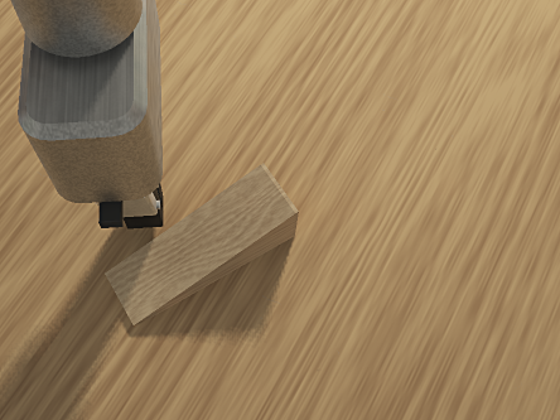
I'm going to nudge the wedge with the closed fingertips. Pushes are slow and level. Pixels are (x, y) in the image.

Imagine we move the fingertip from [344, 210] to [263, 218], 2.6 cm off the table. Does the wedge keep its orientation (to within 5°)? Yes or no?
Yes
